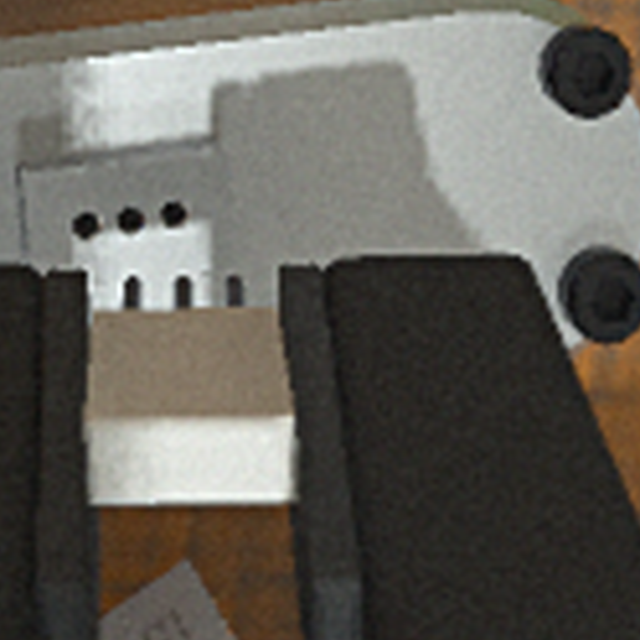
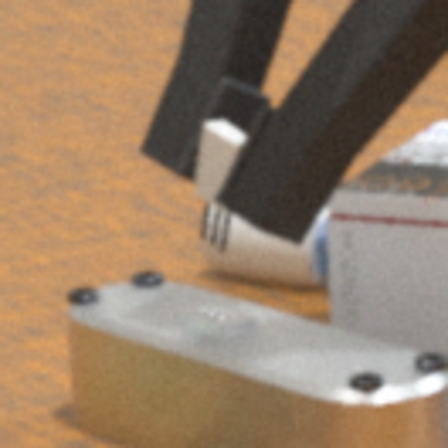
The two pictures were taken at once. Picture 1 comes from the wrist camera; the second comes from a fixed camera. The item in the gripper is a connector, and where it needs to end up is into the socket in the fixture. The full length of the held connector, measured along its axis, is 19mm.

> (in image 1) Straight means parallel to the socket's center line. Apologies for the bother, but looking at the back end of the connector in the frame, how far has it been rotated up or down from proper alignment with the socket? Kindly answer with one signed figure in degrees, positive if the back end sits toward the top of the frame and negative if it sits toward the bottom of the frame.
-4°
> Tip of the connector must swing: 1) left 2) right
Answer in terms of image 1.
1
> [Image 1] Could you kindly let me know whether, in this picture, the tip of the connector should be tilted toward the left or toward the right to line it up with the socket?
The tip should be tilted toward the left.
